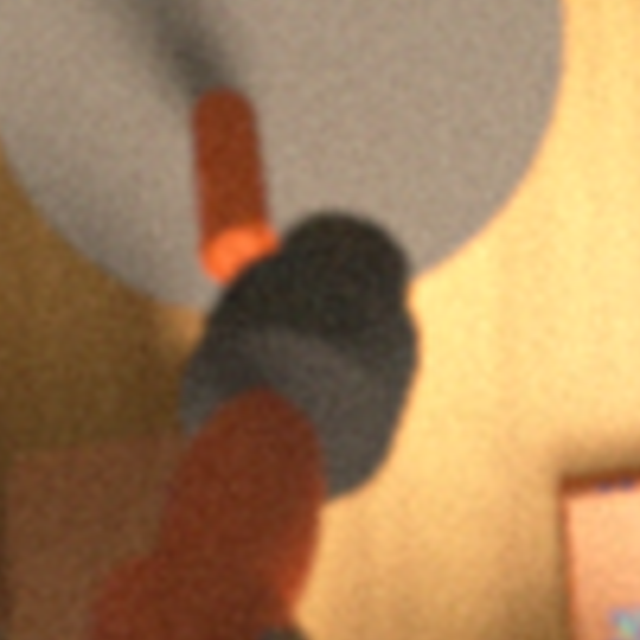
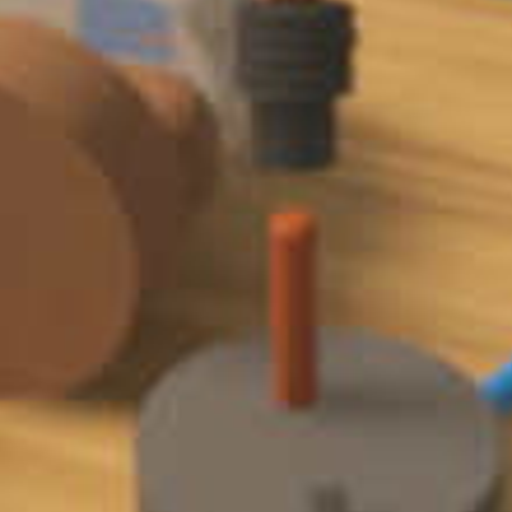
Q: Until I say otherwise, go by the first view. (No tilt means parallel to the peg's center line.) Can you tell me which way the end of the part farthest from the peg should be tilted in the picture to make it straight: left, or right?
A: Right
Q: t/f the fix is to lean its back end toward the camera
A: true
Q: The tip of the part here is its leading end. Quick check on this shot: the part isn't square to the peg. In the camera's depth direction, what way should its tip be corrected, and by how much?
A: Away from the camera, 5°
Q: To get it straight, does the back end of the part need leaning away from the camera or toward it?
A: Toward the camera
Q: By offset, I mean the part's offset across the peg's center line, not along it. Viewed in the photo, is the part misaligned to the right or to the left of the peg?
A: Right
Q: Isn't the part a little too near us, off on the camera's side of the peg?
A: Yes
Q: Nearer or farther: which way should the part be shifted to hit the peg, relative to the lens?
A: Farther
